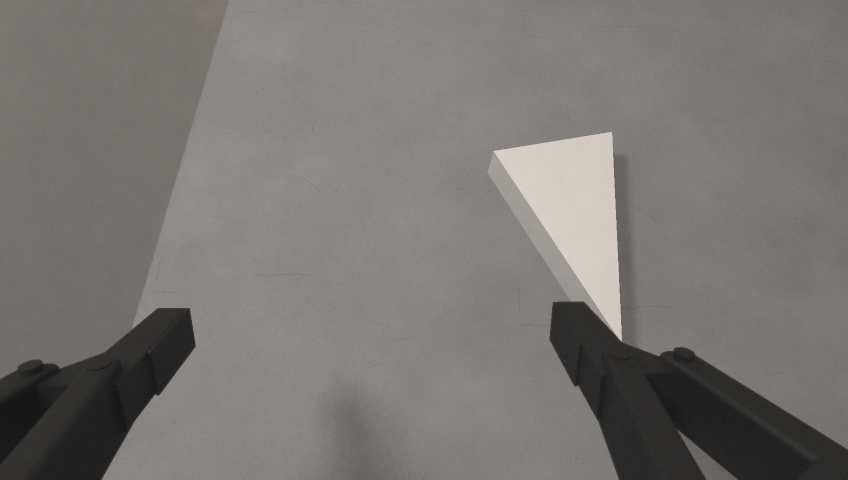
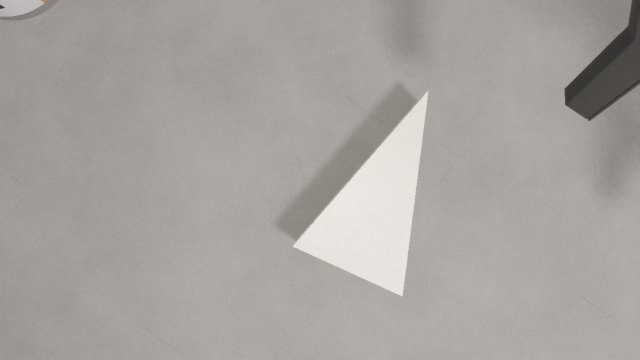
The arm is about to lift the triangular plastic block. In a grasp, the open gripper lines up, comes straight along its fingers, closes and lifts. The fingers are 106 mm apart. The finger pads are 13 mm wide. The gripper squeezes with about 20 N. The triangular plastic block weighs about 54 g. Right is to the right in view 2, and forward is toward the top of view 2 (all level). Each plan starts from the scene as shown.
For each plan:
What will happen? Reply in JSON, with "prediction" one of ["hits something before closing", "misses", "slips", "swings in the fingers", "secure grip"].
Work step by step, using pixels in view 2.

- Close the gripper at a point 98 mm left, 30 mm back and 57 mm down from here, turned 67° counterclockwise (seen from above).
Open fingertips: (304, 317) and (486, 200)
Their height above the table: 20 mm
Way in: clear.
The fingers overlap it by 6 mm from their tips.
They meet a corner or a slope.
That's too steep for friction to hold.
Answer: {"prediction": "slips"}

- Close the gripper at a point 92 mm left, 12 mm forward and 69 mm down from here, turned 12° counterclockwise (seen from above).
Open fingertips: (308, 135) and (495, 213)
Their height above the table: 9 mm
Way in: clear.
The fingers overlap it by 21 mm from their tips.
Width at the pads: 26 mm
Once gripped, the pads press on it about 15° from head-on.
Weight: about 54 g
Center of mass: (371, 209)
The pads can hold that.
Answer: {"prediction": "secure grip"}

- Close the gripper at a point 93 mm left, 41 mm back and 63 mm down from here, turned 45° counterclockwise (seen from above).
Open fingertips: (300, 298) and (506, 259)
Their height above the table: 15 mm
Way in: clear.
The fingers overlap it by 13 mm from their tips.
They meet a corner or a slope.
That's too steep for friction to hold.
Answer: {"prediction": "slips"}

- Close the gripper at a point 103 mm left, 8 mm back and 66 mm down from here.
Open fingertips: (297, 155) and (467, 271)
Their height above the table: 11 mm
Way in: clear.
The fingers overlap it by 18 mm from their tips.
Width at the pads: 41 mm
Once gripped, the pads press on it about 15° from head-on.
Weight: about 54 g
Center of mass: (371, 209)
The pads can hold that.
Answer: {"prediction": "secure grip"}

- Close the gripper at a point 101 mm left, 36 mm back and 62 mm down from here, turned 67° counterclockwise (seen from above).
Open fingertips: (299, 325) and (476, 211)
Their height above the table: 16 mm
Way in: clear.
The fingers overlap it by 12 mm from their tips.
They meet a corner or a slope.
That's too steep for friction to hold.
Answer: {"prediction": "slips"}
